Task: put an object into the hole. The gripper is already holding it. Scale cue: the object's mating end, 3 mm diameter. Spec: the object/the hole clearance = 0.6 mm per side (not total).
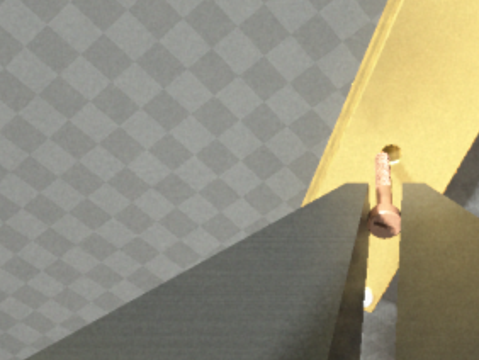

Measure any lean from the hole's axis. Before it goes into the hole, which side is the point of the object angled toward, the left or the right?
It's angled toward the left.
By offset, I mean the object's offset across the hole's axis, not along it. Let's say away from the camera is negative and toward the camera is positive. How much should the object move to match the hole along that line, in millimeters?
-3.1 mm
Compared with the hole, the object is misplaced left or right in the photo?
Left
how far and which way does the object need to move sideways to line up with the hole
1.9 mm right
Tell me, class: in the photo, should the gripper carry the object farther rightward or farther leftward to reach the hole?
It should carry it farther rightward.
